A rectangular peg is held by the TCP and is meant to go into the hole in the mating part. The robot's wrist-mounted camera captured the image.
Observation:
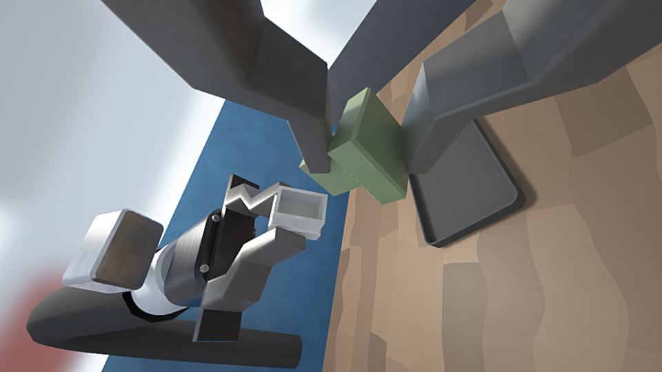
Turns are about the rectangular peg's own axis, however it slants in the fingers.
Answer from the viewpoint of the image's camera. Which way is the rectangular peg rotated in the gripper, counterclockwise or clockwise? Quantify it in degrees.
Clockwise, 19°

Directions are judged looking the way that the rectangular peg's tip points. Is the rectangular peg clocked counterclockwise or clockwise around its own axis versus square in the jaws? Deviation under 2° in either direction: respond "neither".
Clockwise

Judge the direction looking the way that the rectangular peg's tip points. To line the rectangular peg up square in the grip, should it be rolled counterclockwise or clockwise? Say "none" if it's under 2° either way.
Counterclockwise
